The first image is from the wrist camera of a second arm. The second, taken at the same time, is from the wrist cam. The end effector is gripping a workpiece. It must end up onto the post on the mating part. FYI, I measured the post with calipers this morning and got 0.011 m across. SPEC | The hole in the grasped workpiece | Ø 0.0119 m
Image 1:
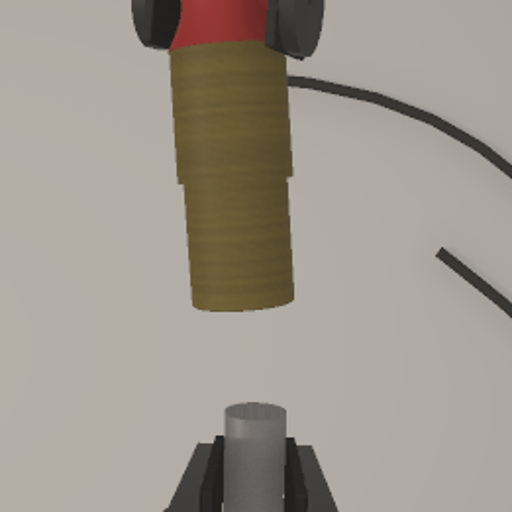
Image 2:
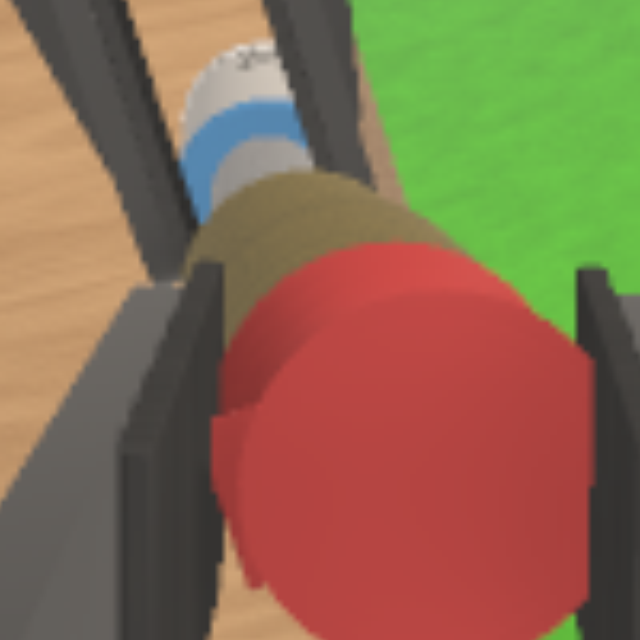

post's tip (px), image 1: [255, 411]
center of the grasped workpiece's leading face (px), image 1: [243, 302]
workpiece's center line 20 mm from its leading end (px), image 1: [235, 183]
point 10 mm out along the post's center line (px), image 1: [257, 356]
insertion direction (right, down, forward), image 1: [-0.02, 0.99, 0.16]
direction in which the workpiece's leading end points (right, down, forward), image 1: [0.06, 0.99, 0.15]
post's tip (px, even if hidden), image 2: [278, 293]
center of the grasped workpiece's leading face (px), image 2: [304, 292]
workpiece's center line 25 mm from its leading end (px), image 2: [350, 358]
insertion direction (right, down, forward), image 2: [-0.06, 0.00, 1.00]
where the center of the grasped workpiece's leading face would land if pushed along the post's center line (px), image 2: [297, 245]
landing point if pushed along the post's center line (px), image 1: [241, 416]
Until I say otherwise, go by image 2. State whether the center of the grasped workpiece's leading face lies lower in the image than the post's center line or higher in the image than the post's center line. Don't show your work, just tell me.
higher
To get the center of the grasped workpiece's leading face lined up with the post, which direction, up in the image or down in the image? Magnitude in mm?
3.7 mm down
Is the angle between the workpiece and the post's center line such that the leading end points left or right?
left
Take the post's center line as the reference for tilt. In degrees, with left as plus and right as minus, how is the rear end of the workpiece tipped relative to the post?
-5°
